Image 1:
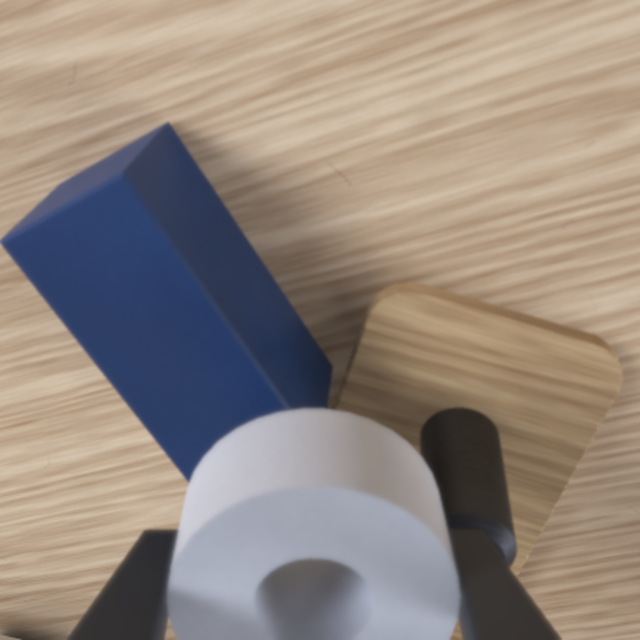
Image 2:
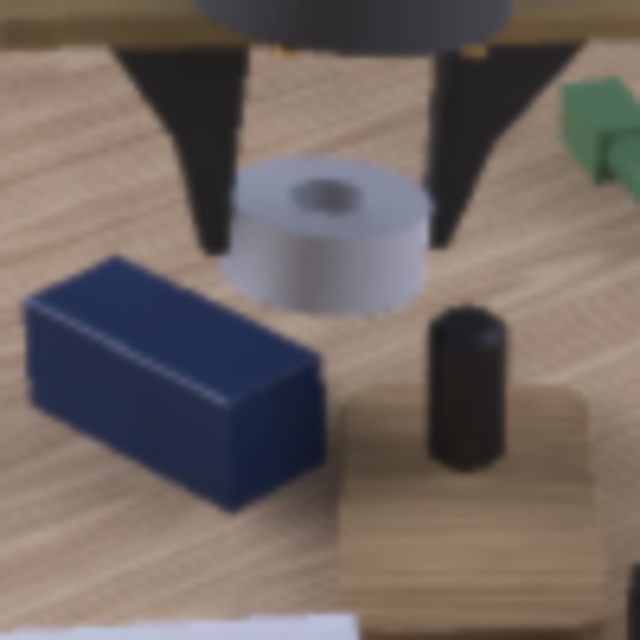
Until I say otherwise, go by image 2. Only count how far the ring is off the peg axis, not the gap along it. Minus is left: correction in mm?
27 mm

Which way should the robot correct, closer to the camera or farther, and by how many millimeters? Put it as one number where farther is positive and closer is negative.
-6 mm

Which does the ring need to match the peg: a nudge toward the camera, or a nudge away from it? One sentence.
It needs a nudge toward the camera.

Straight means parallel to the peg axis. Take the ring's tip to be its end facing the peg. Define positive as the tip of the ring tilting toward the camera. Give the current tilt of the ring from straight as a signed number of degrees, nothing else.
5.2

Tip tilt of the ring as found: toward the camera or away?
As found, the tip is tilted 5.2° toward the camera.

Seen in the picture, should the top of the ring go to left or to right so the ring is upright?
left

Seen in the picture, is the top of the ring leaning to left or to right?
right
